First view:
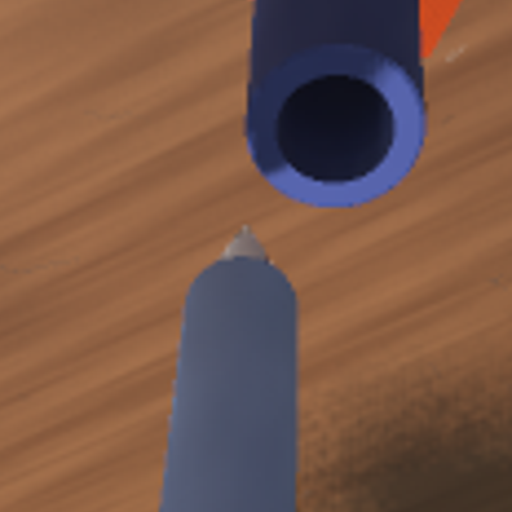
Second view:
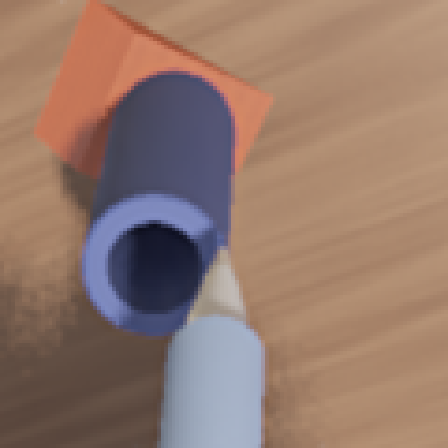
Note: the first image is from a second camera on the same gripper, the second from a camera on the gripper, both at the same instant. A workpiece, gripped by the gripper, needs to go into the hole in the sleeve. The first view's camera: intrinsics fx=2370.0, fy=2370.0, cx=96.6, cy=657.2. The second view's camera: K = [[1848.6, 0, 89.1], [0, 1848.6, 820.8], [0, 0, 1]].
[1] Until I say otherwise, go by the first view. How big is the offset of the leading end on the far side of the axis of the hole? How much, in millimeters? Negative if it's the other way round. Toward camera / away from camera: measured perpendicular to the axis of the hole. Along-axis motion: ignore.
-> +6
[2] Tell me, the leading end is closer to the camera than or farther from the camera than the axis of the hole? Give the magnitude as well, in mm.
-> 6 mm farther
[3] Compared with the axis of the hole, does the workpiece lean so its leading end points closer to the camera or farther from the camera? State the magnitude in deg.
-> 9.3° farther
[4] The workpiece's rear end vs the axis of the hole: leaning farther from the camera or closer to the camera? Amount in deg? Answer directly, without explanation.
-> 9.3° closer
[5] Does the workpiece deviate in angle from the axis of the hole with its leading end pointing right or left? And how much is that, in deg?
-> 0.3° left
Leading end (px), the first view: [246, 230]
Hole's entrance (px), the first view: [335, 129]
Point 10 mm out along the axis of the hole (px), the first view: [335, 181]
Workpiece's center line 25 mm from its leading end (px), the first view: [239, 335]
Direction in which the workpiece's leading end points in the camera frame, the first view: [0.08, -0.50, 0.86]
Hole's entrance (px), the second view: [154, 268]
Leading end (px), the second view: [222, 251]
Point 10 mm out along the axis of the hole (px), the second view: [149, 305]
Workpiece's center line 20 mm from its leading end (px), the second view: [215, 360]
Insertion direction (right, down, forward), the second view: [0.08, -0.63, 0.77]
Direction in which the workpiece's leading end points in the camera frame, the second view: [0.08, -0.75, 0.66]
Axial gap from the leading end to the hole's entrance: 9 mm
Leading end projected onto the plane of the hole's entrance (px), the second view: [225, 219]
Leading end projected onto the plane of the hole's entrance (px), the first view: [249, 183]
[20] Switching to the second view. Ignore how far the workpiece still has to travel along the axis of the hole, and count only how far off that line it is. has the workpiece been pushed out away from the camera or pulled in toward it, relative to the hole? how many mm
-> pulled in toward the camera, 6 mm
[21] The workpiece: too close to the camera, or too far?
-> Too close
